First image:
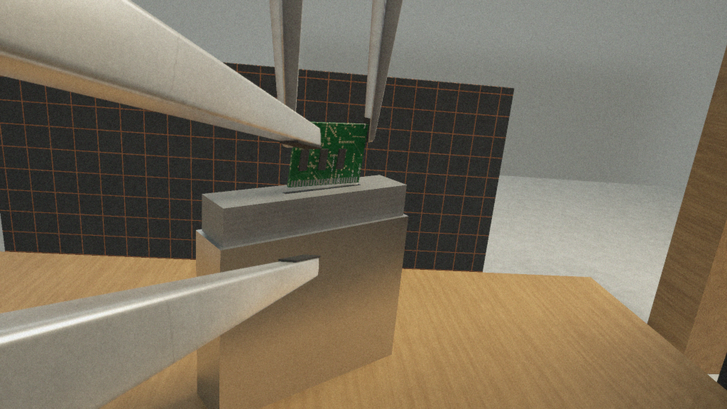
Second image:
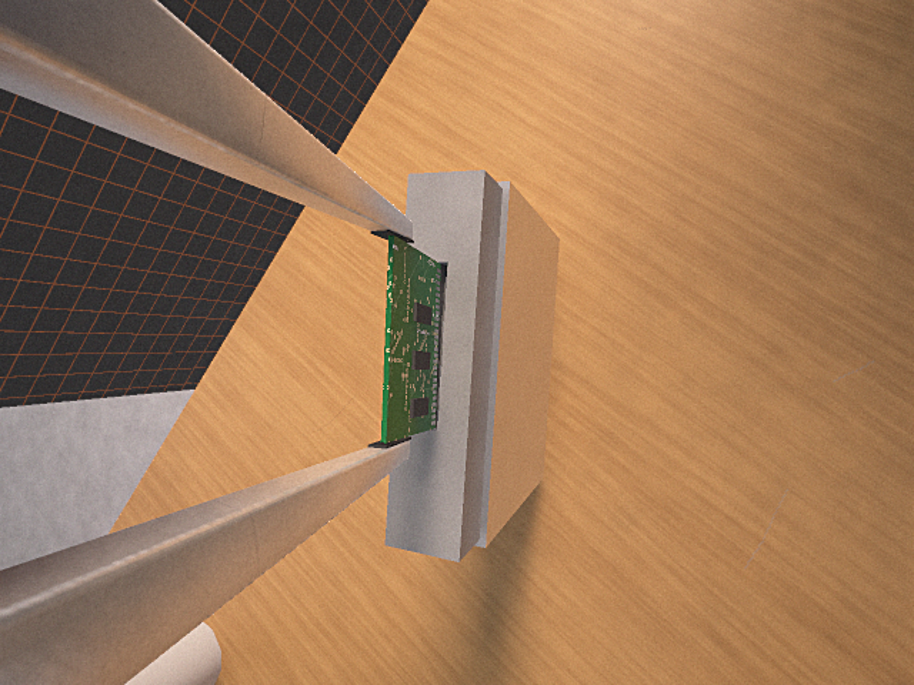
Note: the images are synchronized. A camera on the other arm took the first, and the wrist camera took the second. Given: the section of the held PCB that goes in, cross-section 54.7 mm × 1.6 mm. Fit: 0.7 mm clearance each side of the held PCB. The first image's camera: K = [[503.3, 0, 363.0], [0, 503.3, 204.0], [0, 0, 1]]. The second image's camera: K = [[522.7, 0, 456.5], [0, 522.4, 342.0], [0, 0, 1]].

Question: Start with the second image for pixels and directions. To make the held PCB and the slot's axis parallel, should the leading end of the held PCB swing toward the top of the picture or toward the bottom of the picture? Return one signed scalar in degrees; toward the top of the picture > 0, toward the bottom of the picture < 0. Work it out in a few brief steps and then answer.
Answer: Leading end at [436, 345]
30 mm back along its center line: [399, 339]
If it were straight, that would be at [394, 345]
The difference has a component of 5.5 px toward the top of the picture
At about 3.59 px/mm, that's 5.5 / 3.59 = 1.5 mm
Its rear end leans asin(1.5 / 30) = 3° that way, so its leading end points toward the bottom of the picture
=> 3
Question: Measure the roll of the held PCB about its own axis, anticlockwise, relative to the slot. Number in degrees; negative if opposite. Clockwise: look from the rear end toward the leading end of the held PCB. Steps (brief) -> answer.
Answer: Across its leading end, its midline runs from [433, 425] to [438, 266]
Matched to the slot, that would run from [429, 425] to [442, 266]
So it's rolled about 3° anticlockwise
=> 3
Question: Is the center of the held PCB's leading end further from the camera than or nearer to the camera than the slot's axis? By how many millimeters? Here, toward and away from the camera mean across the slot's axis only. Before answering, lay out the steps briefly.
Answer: The second image: leading end at [436, 345], slot at [437, 346]
The first image: leading end at [324, 184], slot at [323, 188]
Let g be the gap along the axis, d the offset away from the second image's camera, and s the offset downward in the second image
s ≈ -0.2 mm
In the second image it looks 0.5 mm out along the axis: 0.38 g + 0.92 d = 0.5
In the first image it looks 2.4 mm out along the axis: 0.96 g + 0.21 d - 0.17 s = 2.4
Solving: g = 2.6 mm, d = -0.5 mm
=> 0.5 mm nearer
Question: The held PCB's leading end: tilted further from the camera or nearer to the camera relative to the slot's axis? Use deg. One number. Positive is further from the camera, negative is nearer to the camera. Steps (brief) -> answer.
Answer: If it were straight, the held PCB would be seen about 23° from end-on
It's seen about 20° from end-on
Its rear end leans 23 - 20 = 3° nearer to the camera, so its leading end points further from the camera
=> 3
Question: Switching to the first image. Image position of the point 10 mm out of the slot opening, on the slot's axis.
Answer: [324, 172]
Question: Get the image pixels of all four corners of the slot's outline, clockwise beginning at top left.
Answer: [282, 192], [357, 183], [360, 184], [285, 193]
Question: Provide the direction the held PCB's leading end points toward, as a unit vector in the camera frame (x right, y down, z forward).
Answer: [-0.16, 0.94, 0.29]
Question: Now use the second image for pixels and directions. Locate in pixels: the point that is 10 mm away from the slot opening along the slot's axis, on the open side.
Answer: [425, 346]
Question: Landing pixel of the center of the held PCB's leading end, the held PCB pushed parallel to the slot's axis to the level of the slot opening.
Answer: [439, 345]
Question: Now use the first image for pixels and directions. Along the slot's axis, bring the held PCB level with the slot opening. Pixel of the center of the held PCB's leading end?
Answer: [324, 188]
